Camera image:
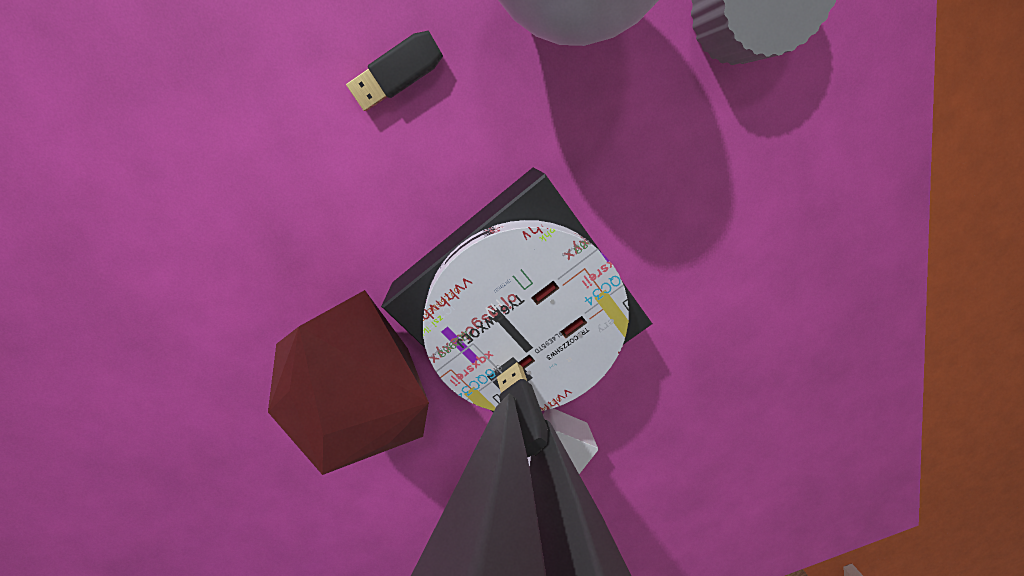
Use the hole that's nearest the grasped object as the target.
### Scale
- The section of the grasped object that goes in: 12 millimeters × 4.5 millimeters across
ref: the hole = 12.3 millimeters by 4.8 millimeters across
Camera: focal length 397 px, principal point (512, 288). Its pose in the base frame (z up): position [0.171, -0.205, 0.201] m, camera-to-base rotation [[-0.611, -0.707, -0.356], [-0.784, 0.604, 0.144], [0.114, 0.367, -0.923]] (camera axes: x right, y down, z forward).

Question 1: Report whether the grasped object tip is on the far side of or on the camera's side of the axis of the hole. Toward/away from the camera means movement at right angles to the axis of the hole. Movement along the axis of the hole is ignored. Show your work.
Tip at (509, 371), hole at (521, 365)
Gap along the axis ≈ 0.7 mm
Pushed straight in, it lands at (509, 371)
Its miss has a component of 3.0 px away from the camera
Scale that way ≈ 1.84 px/mm
Offset = 3.0 / 1.84 = 1.6 mm
Answer: far side

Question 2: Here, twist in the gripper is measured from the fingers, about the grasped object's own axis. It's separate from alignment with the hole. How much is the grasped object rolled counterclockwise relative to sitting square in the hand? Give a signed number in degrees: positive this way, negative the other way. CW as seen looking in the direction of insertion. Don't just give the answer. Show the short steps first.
Across its tip, its midline runs from (499, 379) to (519, 364)
Square in the fingers, that would run from (501, 380) to (517, 363)
So it's rolled about 12° clockwise
Answer: -12

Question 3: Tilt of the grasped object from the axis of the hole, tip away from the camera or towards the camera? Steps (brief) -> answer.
Tip at (509, 371)
30 mm back along its center line: (525, 423)
If it were straight, that would be at (517, 415)
The difference has a component of 10.7 px away from the camera
At about 2.04 px/mm, that's 10.7 / 2.04 = 5.2 mm
Its rear end leans asin(5.2 / 30) = 10° that way, so its tip points towards the camera
Answer: towards

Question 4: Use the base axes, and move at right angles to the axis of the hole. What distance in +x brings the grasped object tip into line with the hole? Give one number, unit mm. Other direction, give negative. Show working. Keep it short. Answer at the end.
Move right ≈ 6.3 mm, along [-0.46, -0.89, 0.00]
Move away from the camera ≈ -1.6 mm, along [-0.89, 0.46, 0.00]
x: 6.3 × -0.46 + -1.6 × -0.89 = -1.5 mm
Answer: -1.5

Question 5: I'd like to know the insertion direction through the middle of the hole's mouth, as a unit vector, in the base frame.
[0.00, 0.00, -1.00]

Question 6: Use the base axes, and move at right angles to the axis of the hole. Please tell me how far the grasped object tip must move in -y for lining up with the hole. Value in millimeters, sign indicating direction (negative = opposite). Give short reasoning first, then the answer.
Move right ≈ 6.3 mm, along [-0.46, -0.89, 0.00]
Move away from the camera ≈ -1.6 mm, along [-0.89, 0.46, 0.00]
y: 6.3 × -0.89 + -1.6 × 0.46 = -6.3 mm
Answer: 6.3

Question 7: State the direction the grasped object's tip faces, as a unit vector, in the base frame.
[0.19, -0.01, -0.98]

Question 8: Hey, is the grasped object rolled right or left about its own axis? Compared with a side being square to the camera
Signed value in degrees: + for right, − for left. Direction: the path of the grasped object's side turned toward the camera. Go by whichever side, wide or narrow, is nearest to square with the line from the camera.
-25

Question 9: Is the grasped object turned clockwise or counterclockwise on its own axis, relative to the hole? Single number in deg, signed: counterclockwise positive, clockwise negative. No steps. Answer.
1

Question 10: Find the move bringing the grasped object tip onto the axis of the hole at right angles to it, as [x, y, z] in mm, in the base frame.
[-1.4, -6.3, 0.0]

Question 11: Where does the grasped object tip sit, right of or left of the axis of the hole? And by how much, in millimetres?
6.3 mm left

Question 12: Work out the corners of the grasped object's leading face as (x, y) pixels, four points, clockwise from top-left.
(496, 377), (516, 361), (522, 366), (502, 381)

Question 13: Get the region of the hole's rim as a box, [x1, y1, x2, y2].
[508, 354, 535, 376]

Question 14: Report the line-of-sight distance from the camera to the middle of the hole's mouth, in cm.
18.6 cm

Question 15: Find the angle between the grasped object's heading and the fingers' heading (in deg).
19

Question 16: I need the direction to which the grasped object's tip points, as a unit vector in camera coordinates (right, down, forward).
[-0.22, -0.50, 0.84]

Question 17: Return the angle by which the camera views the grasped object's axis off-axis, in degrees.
44
